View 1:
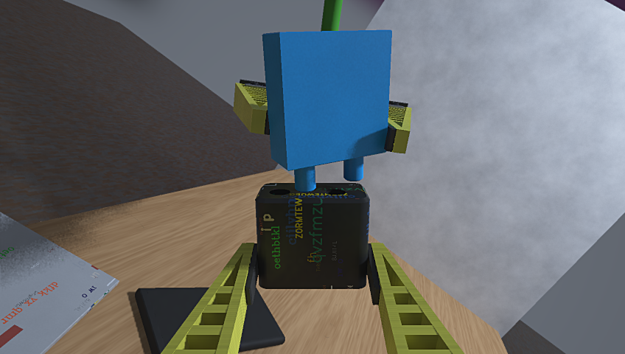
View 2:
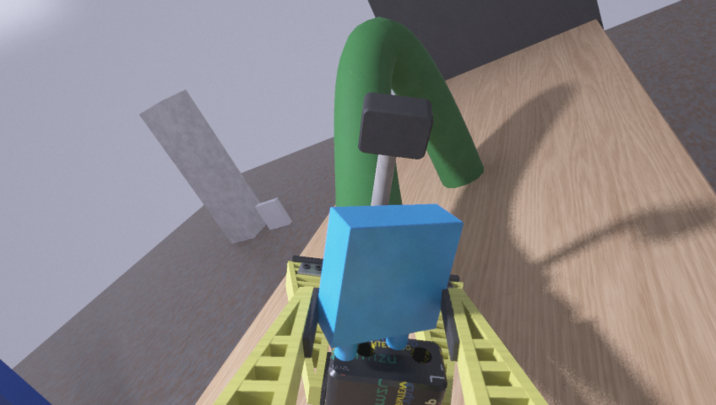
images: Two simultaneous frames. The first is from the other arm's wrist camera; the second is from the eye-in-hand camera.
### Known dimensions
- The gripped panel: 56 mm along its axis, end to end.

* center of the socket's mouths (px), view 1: (307, 192)
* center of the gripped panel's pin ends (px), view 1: (330, 183)
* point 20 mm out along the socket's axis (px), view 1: (307, 141)
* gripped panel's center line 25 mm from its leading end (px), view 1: (329, 121)
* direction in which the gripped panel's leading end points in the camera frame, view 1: [0.03, 0.93, 0.36]
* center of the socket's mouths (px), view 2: (393, 351)
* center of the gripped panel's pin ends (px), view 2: (371, 349)
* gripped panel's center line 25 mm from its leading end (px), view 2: (382, 293)
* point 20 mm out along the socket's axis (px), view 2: (402, 312)
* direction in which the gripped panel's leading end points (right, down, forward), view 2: [-0.15, 0.92, 0.37]
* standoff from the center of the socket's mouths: 3 mm
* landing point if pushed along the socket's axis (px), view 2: (370, 354)
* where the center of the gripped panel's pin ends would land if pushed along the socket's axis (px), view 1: (330, 190)
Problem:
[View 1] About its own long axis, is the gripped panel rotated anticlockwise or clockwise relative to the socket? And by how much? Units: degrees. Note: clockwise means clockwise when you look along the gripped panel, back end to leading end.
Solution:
anticlockwise, 26 deg
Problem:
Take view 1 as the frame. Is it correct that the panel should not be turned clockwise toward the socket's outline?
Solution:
No
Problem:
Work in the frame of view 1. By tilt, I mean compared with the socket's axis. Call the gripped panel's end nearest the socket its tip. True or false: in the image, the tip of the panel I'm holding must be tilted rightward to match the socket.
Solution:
False
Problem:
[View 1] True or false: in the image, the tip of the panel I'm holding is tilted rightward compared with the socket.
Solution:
True
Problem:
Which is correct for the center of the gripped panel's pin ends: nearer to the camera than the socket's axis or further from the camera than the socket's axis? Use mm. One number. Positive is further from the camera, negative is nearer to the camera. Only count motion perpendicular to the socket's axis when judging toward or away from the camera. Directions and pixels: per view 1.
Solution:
3
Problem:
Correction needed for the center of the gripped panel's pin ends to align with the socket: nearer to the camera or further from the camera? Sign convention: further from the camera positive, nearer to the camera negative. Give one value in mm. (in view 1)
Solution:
-3
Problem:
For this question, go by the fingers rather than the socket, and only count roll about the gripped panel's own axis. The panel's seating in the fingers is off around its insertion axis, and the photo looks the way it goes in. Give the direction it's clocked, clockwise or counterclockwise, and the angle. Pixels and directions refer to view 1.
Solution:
counterclockwise, 27°
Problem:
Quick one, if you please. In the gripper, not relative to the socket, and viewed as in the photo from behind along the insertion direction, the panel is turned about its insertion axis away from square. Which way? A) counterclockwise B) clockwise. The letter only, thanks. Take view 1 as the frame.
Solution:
A
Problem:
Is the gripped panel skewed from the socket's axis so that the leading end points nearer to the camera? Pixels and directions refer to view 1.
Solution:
no
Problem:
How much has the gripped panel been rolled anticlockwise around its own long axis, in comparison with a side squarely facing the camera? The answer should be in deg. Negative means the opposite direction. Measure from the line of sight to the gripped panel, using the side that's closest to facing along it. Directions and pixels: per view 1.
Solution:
29
